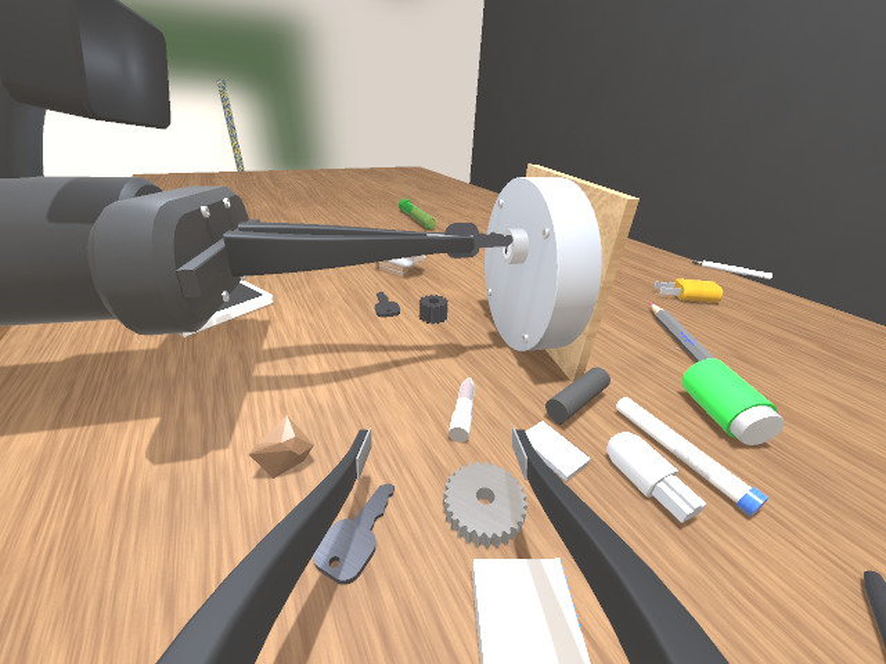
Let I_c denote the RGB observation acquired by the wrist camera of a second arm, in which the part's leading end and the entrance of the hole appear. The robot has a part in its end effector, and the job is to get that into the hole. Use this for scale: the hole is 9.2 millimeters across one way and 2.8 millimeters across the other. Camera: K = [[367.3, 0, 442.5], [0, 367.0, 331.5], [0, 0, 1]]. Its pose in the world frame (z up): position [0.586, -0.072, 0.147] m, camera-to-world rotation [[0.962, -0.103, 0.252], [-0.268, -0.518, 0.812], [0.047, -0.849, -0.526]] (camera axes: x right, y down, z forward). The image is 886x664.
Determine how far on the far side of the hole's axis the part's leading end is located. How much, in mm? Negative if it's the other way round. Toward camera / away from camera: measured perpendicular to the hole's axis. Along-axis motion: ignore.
-8.8

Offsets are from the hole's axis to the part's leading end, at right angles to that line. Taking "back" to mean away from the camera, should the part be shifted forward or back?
back

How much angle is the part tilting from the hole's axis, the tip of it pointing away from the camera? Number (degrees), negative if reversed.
1

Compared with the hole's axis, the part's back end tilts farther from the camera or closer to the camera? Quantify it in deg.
Closer, 1°

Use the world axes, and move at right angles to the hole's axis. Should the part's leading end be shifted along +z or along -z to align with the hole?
-z

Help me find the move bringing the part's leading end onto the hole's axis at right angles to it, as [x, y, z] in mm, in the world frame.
[0.3, 6.8, -7.3]

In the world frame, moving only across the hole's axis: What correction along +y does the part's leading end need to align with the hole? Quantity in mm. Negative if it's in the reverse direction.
6.8

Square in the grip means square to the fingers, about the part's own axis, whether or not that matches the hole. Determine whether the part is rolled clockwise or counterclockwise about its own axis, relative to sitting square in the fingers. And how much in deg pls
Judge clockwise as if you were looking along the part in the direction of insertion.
Hard to tell from this view: somewhere between 1° clockwise and 42° counterclockwise. A closer look or another angle would help.

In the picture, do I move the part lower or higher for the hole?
Move it lower in the picture.

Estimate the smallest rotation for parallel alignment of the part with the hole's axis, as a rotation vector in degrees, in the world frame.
[0, 0, -1]

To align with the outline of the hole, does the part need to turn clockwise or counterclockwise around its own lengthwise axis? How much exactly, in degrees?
Can't tell exactly from this view: probably between 46° clockwise and 3° clockwise. I'd look again from closer, or from another side.

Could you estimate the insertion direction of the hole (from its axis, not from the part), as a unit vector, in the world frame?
[1.00, -0.04, 0.00]

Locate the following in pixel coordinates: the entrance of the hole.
(506, 246)

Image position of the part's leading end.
(512, 238)

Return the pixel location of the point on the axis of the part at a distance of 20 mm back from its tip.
(480, 240)

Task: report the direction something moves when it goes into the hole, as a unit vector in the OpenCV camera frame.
[0.97, -0.08, 0.22]

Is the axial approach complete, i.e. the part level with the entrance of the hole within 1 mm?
Yes

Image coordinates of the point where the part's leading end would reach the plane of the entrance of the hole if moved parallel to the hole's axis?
(512, 238)

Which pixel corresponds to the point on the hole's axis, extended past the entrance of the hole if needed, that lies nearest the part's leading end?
(506, 246)
